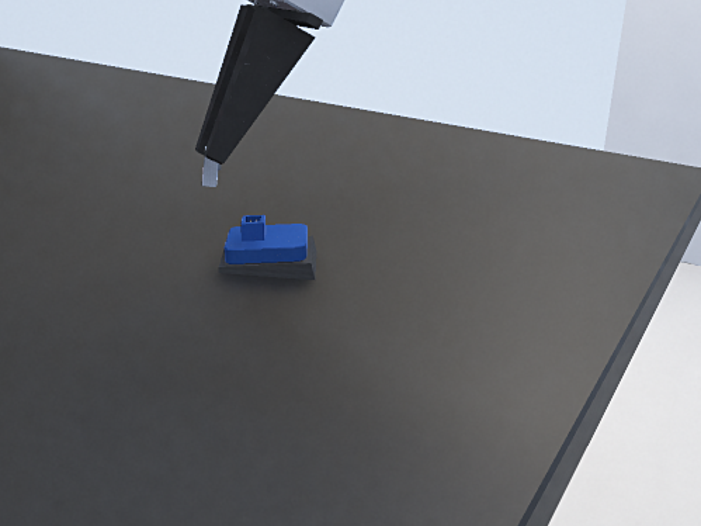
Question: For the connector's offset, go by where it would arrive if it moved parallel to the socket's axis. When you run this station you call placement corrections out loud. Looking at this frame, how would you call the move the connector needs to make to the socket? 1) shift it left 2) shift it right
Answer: 2

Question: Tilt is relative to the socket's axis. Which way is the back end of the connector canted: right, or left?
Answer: It's canted right.

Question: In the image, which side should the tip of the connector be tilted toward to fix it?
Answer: Right

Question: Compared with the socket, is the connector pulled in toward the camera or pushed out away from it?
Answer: Pushed out

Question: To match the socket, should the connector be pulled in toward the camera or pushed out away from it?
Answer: Pulled in

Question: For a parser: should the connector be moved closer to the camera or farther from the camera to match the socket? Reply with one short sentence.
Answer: It should be moved closer to the camera.
